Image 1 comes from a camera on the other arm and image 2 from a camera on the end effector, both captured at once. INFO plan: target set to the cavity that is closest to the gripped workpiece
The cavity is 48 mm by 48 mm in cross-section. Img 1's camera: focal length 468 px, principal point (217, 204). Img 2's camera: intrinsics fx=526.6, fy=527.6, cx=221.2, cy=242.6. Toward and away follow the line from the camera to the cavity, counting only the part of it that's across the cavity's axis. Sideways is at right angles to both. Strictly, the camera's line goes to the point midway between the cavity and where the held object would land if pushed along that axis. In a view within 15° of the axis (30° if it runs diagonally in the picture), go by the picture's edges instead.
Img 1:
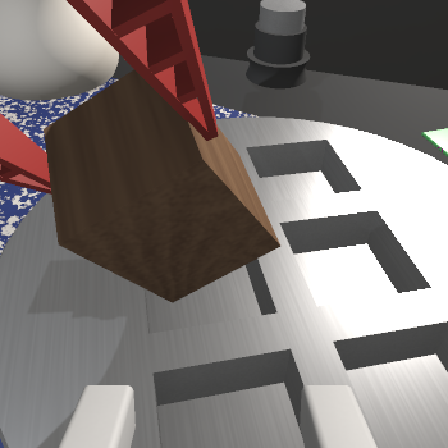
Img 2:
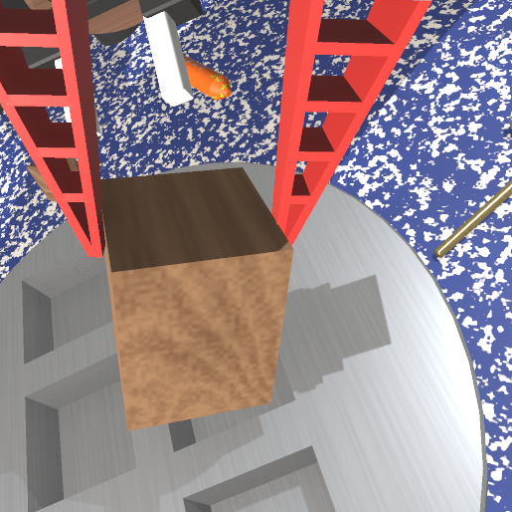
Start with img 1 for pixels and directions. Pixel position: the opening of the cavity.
(203, 274)
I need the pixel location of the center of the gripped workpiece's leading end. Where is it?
(207, 225)
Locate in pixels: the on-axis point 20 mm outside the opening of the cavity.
(202, 238)
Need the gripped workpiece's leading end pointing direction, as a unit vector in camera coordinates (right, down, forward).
[0.43, 0.42, 0.80]
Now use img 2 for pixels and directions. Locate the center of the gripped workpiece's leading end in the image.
(186, 361)
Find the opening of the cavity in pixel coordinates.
(216, 365)
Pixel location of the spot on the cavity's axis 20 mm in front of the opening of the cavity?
(193, 347)
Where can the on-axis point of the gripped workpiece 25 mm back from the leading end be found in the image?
(186, 307)
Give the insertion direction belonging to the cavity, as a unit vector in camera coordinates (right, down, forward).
[0.40, 0.49, 0.77]
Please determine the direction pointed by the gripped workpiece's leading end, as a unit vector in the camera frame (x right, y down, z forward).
[-0.04, 0.81, 0.58]
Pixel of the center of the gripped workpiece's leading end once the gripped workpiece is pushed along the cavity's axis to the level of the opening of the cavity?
(213, 380)
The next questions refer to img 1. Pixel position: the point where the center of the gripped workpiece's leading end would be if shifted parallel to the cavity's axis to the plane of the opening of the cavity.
(207, 264)
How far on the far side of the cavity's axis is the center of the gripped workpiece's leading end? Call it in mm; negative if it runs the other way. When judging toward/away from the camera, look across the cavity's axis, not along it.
+5.6
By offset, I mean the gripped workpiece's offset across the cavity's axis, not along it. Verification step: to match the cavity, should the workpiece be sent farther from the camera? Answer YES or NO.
NO
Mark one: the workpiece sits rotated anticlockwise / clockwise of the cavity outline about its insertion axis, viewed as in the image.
anticlockwise
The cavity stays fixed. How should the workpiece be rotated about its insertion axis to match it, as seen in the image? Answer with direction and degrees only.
clockwise 2.9 degrees
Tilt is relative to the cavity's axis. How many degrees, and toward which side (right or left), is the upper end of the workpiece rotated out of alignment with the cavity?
26.4° to the left
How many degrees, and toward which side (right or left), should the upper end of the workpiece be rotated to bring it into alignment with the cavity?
26.4° to the right
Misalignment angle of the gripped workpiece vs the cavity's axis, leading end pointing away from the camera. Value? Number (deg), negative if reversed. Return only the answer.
+21.5
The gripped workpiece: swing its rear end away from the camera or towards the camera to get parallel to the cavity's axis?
away
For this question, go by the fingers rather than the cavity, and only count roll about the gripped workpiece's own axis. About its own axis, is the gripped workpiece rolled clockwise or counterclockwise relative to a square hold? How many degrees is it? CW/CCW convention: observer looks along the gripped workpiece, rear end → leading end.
11.9° counterclockwise
